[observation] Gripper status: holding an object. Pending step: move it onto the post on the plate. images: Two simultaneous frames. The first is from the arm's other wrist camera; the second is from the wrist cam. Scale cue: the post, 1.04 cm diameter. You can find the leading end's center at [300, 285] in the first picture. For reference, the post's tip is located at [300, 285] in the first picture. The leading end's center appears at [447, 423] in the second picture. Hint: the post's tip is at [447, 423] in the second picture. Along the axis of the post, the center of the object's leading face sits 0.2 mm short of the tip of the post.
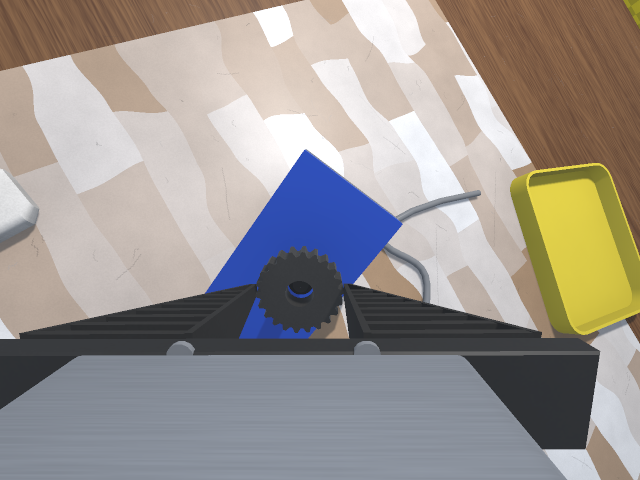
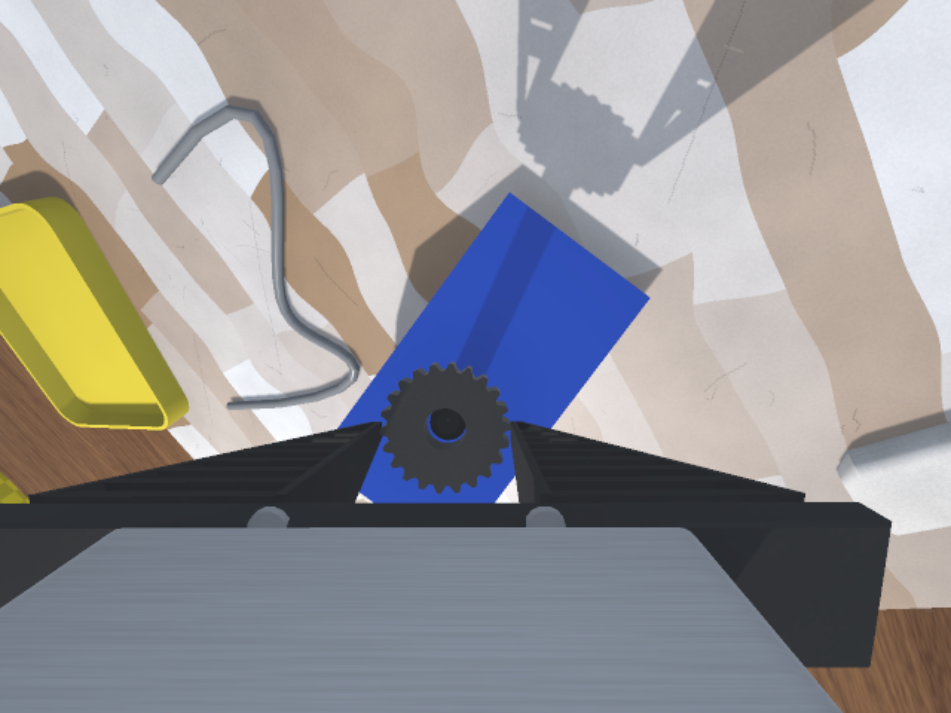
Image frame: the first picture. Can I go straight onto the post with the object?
Yes. It's lined up and straight, so slide it straight on.
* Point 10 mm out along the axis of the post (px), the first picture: [298, 296]
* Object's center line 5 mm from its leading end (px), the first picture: [300, 290]
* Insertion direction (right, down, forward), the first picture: [0.01, -0.27, 0.96]
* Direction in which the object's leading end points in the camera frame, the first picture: [0.01, -0.27, 0.96]
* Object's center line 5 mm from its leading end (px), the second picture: [445, 427]
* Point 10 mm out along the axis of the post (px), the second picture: [445, 431]
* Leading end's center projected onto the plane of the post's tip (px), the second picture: [447, 423]
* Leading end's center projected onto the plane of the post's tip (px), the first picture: [300, 285]
